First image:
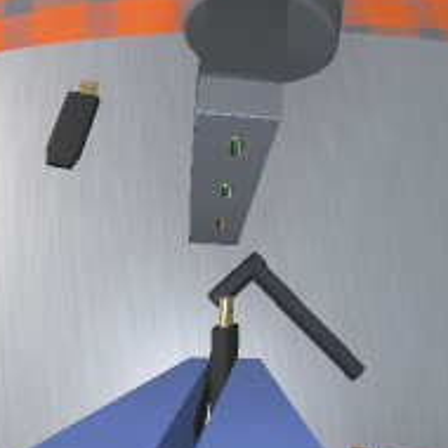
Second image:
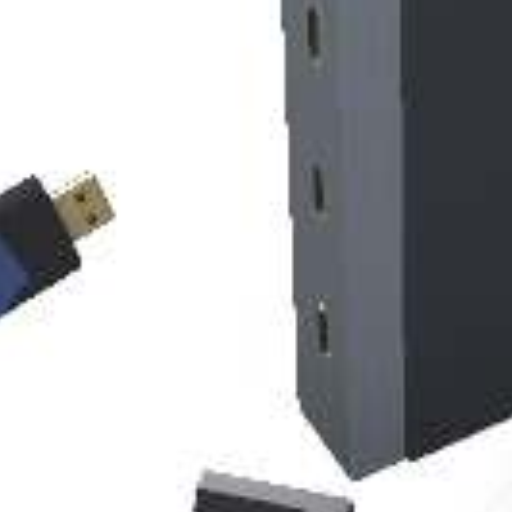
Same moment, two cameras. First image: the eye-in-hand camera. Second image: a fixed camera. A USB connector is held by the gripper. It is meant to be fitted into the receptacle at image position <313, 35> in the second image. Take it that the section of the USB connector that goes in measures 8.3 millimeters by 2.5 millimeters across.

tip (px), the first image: (226, 297)
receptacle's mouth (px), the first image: (237, 147)
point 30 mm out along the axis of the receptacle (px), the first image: (231, 268)
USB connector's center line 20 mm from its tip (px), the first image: (224, 377)
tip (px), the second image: (104, 192)
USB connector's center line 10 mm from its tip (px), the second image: (41, 231)
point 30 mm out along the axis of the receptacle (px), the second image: (120, 96)
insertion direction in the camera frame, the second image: [0.88, -0.23, 0.41]
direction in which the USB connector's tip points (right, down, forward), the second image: [0.84, -0.46, 0.29]
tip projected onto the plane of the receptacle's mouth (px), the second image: (317, 119)
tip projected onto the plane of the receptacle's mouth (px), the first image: (232, 172)

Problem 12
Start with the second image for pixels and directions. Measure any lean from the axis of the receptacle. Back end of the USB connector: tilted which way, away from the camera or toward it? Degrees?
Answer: Away from the camera, 8.9°

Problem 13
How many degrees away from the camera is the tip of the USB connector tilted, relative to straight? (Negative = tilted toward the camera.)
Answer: -8.9°

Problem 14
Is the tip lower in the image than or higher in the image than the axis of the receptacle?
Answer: lower

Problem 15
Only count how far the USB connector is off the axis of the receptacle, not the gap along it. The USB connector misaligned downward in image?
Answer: Yes

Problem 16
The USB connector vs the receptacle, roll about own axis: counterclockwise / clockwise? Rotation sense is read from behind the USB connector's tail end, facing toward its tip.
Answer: counterclockwise

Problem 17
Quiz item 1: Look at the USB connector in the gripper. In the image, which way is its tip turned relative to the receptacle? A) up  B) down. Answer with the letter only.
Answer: A

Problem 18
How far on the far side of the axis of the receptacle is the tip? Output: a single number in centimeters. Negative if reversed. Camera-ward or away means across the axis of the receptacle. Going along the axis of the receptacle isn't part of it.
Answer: 0.8

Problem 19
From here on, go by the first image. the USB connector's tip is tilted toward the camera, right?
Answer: yes

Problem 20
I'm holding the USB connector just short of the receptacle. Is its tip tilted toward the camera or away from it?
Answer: Toward the camera.
